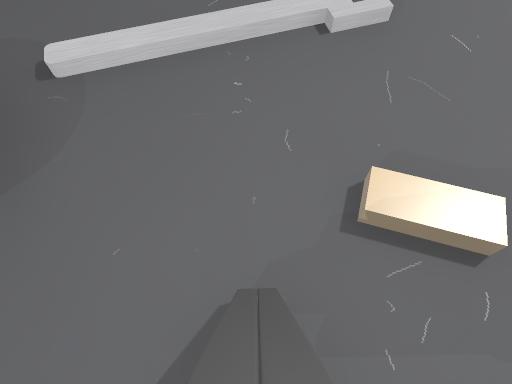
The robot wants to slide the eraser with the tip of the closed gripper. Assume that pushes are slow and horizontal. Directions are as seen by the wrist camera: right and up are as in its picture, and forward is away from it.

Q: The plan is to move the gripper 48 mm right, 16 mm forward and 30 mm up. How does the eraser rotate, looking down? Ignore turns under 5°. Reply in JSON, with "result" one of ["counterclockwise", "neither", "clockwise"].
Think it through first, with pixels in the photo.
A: The push goes from (257, 294) to (379, 206).
In the photo, it goes mostly right.
The center of mass is at (429, 209).
The push's line passes above the center of mass.
Pushing right, above the center of mass, turns it clockwise.
Answer: {"result": "clockwise"}

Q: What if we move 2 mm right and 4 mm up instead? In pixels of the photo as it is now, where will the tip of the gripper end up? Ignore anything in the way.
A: (264, 283)
